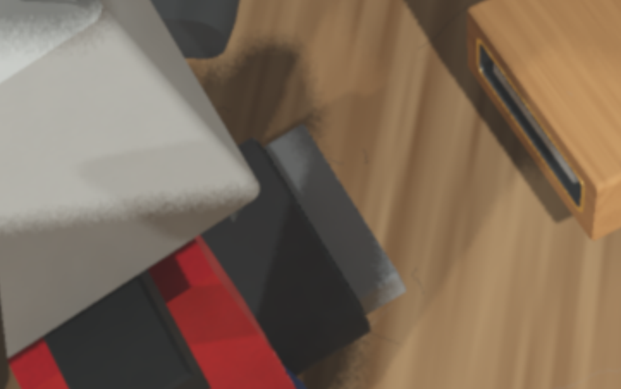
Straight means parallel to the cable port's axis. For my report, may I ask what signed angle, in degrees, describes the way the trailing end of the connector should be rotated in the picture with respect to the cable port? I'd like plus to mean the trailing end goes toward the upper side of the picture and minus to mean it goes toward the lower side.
+5°

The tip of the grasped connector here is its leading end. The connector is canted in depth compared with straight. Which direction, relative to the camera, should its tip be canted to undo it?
Away from the camera
